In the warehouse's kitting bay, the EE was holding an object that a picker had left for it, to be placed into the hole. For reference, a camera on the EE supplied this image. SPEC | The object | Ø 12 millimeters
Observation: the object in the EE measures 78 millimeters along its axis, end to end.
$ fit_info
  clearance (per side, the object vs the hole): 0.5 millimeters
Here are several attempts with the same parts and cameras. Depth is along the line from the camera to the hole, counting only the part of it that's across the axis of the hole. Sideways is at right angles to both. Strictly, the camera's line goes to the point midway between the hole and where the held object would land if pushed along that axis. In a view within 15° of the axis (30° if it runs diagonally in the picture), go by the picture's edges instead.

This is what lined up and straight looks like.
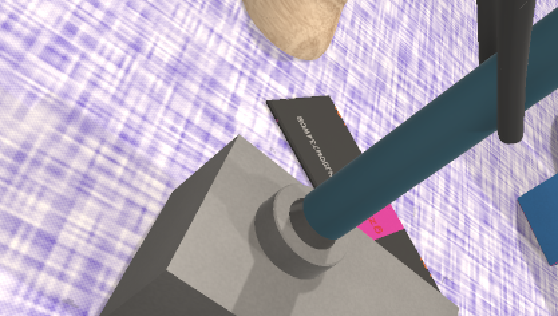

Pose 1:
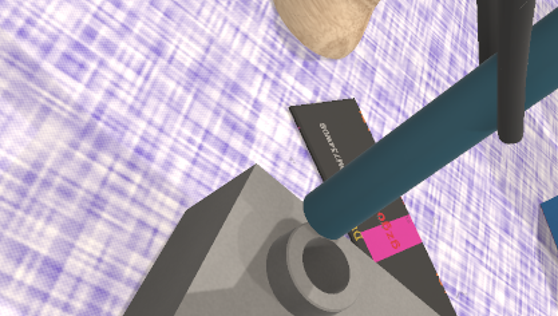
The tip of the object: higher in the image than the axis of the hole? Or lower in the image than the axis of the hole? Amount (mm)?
9.8 mm higher
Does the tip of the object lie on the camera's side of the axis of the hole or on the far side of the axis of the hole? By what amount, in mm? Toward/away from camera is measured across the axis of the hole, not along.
6.3 mm to the far side
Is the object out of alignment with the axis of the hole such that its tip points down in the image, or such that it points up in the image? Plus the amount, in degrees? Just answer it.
5° down
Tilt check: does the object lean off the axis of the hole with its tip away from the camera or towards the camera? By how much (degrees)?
3° towards
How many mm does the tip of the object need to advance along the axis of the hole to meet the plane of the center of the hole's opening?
0.8 mm

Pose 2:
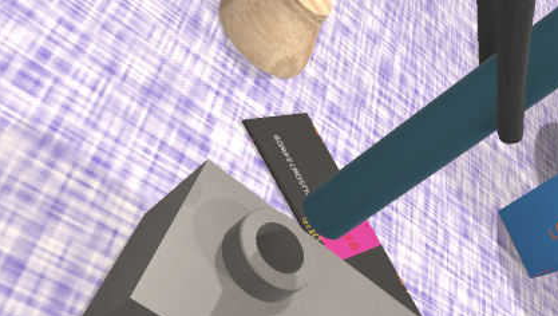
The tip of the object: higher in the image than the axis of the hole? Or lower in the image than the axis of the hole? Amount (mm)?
0.1 mm higher
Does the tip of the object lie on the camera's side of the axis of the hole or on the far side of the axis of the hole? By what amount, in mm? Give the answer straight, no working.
2.2 mm to the far side
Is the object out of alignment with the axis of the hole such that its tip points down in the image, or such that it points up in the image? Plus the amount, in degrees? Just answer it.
0°
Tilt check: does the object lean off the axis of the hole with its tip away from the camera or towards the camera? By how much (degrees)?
0°
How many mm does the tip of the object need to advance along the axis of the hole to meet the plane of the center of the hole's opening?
13.9 mm

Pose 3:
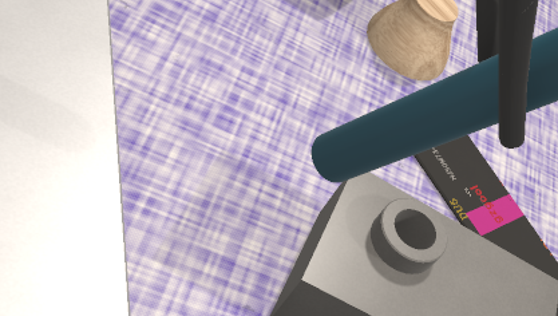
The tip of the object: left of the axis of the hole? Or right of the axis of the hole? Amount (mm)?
27.4 mm left
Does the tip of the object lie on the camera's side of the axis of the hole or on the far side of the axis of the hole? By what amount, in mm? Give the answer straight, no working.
20.6 mm to the camera's side
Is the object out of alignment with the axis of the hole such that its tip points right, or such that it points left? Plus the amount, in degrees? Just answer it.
21° left
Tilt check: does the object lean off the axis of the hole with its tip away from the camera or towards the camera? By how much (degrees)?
5° away
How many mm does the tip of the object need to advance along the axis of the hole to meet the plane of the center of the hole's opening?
24.0 mm
